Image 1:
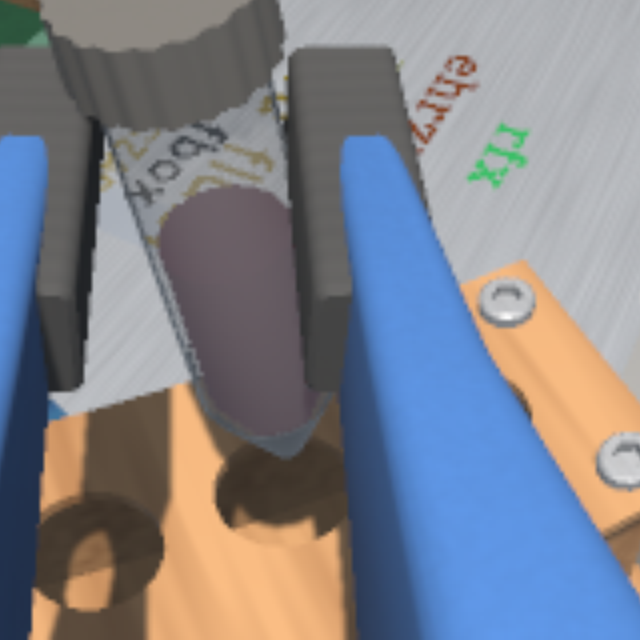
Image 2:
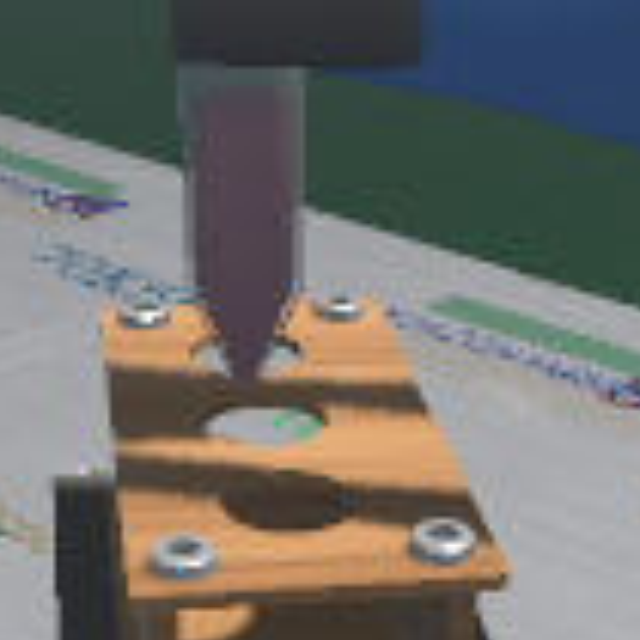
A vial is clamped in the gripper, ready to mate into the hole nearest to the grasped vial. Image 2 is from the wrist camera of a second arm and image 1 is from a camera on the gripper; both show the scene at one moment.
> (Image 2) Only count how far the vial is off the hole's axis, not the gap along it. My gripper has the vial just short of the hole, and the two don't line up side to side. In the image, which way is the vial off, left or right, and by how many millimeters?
Left, 2.2 mm
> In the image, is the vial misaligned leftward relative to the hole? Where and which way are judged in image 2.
Yes
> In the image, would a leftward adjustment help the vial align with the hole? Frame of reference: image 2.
No
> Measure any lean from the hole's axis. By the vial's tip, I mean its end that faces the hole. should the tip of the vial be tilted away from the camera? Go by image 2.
no
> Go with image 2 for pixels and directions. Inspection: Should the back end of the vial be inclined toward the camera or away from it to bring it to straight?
The back end should be inclined 6° away from the camera.
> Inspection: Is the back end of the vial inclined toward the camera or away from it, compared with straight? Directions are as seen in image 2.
The back end is inclined 6° toward the camera.
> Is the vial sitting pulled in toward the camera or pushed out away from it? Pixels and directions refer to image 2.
Pushed out away from the camera, 1.1 mm.
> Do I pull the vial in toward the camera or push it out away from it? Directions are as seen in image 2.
Pull it in toward the camera, 1.1 mm.
